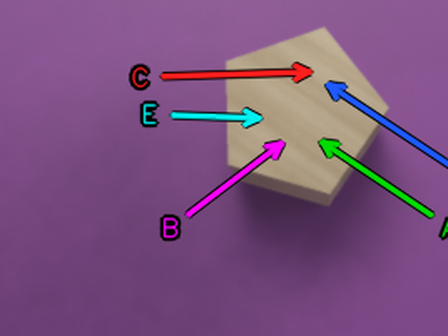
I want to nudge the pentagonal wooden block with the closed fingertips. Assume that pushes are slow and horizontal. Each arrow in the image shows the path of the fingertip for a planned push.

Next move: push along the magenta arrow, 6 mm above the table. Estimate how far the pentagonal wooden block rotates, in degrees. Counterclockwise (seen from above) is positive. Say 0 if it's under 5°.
0
